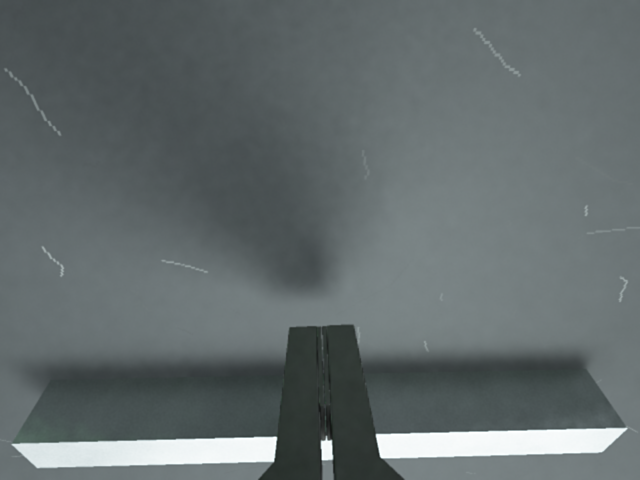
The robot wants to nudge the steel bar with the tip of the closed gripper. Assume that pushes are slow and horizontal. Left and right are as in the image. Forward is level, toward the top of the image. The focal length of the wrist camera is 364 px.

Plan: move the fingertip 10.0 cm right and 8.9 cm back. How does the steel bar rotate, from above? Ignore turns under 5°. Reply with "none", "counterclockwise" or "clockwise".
clockwise

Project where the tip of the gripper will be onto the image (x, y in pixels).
(531, 457)

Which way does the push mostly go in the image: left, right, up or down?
right

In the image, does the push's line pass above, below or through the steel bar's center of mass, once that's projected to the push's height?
Above it
